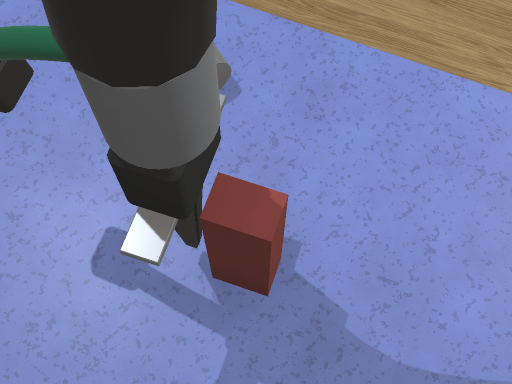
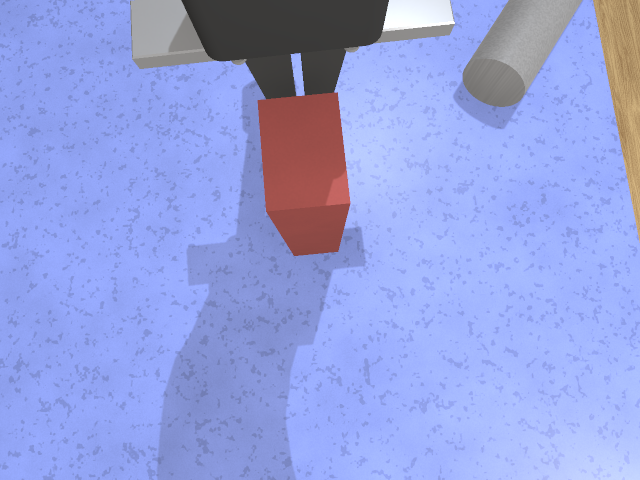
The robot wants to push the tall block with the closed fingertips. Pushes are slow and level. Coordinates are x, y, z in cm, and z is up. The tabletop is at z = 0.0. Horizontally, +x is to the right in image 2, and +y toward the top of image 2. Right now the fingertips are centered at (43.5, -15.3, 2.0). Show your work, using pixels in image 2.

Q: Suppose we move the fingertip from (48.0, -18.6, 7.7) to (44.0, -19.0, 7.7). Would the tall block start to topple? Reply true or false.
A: Center of mass: (309, 197)
Path: (405, 175) to (311, 185)
The push is 7.7 cm up, and the edge of the base is 1.4 cm past the center of mass.
Tipping takes table friction over about 0.2, and most tables have more.
Answer: true
